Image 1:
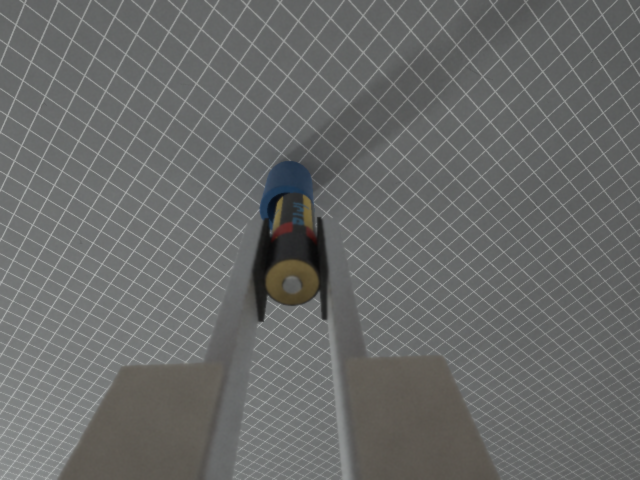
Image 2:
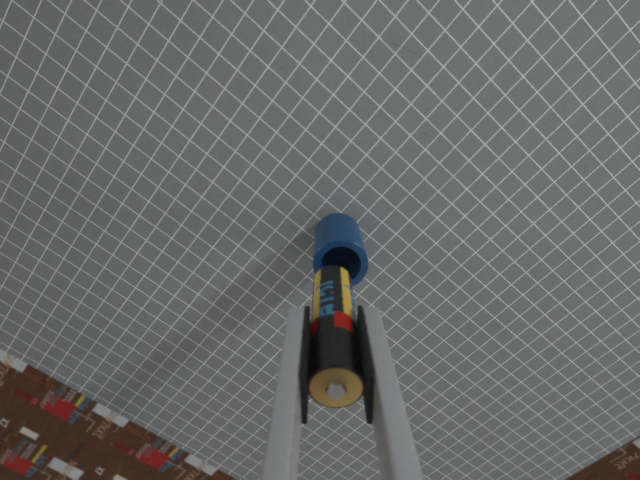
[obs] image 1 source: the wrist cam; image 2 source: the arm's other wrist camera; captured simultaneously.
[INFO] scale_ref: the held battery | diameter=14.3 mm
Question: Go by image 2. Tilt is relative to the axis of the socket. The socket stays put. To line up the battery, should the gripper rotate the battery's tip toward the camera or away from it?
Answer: Rotate the tip 2.8° away from the camera.

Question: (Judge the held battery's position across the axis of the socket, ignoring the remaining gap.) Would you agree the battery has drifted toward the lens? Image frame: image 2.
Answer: No

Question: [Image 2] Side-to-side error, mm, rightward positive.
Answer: -4 mm

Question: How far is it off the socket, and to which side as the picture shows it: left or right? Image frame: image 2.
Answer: 4 mm to the left

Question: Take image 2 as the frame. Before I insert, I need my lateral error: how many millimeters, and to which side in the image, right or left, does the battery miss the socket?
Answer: 4 mm, left
